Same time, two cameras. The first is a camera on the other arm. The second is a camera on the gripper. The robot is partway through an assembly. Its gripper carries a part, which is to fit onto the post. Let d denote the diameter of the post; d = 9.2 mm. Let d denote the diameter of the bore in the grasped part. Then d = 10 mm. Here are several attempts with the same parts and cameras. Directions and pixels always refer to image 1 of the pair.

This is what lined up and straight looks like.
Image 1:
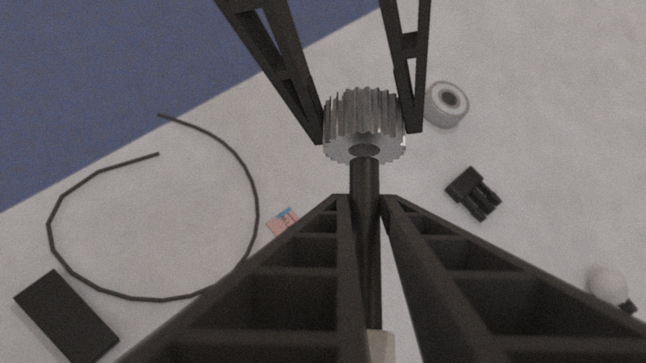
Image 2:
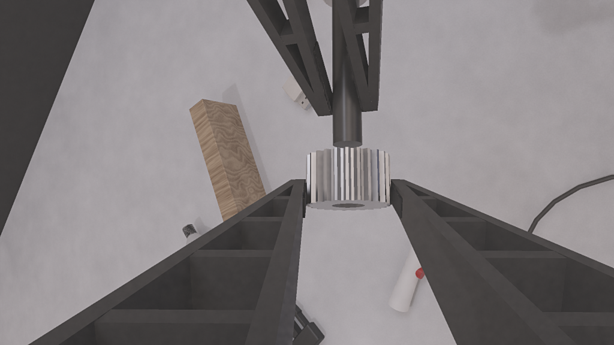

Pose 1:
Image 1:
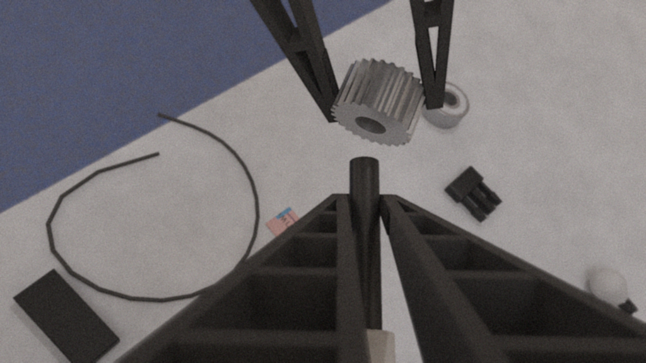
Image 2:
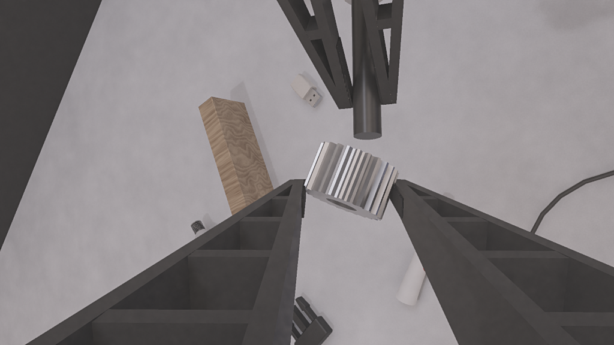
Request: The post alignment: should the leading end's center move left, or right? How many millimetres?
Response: left, 2 mm

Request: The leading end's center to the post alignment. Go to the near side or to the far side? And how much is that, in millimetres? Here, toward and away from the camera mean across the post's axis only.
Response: far side, 7 mm

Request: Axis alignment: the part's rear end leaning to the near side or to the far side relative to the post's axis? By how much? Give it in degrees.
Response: near side, 4°

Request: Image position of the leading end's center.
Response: (370, 125)

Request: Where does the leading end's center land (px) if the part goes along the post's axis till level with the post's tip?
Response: (370, 153)

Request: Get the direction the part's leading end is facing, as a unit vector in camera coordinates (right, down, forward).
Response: [-0.38, 0.89, -0.26]
